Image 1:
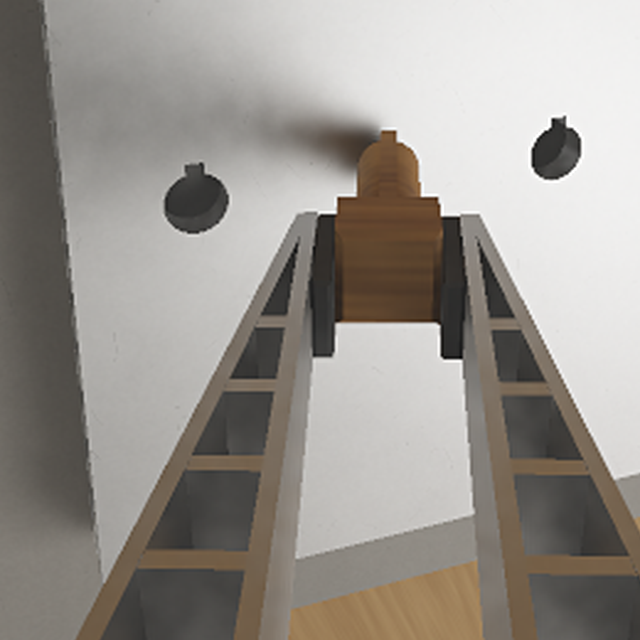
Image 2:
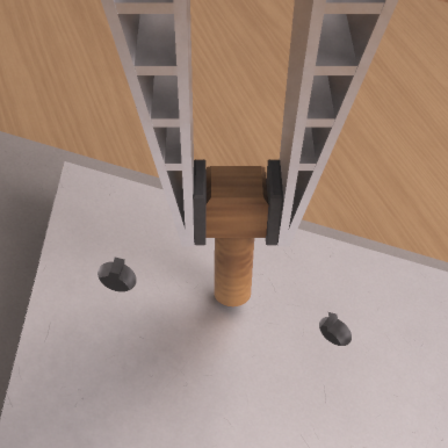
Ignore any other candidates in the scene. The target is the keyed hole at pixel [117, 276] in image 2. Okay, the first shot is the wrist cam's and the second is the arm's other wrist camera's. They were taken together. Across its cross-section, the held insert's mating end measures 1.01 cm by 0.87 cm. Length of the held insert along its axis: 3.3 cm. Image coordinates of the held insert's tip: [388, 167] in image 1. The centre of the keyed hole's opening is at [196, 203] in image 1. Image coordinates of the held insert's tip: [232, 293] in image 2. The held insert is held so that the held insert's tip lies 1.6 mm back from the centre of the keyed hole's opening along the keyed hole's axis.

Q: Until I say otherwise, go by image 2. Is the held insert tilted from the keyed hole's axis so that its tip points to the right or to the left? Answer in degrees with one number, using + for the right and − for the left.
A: 20

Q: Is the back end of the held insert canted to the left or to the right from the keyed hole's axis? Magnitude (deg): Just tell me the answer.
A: Left, 20°

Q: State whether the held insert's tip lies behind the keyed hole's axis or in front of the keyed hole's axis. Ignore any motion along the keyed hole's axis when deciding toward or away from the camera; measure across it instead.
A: Behind
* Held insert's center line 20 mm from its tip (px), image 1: [388, 229]
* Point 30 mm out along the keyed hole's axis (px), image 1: [247, 310]
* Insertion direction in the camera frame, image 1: [-0.33, -0.31, 0.89]
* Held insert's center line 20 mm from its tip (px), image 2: [234, 230]
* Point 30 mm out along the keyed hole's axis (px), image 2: [156, 176]
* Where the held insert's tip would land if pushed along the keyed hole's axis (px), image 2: [230, 297]
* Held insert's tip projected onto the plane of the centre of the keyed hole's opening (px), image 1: [385, 163]
